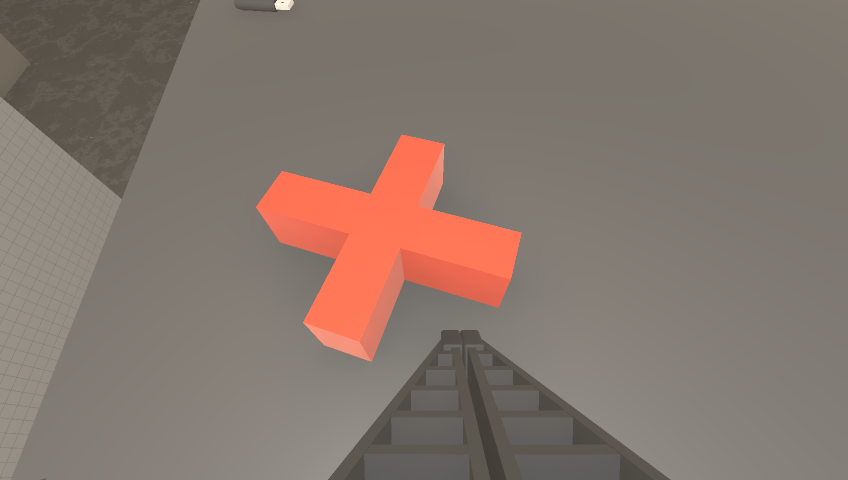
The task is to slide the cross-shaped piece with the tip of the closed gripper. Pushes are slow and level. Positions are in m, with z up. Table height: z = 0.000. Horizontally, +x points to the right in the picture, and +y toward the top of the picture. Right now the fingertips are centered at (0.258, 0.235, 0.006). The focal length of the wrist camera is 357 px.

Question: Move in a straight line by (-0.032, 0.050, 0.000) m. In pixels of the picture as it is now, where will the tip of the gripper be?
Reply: (389, 249)

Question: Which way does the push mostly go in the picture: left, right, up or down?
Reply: up

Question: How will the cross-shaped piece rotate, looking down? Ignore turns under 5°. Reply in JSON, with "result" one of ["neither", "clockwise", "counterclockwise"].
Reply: {"result": "neither"}

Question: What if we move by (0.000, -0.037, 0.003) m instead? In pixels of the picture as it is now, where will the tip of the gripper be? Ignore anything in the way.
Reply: (465, 456)

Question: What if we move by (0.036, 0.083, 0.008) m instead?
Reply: (522, 184)
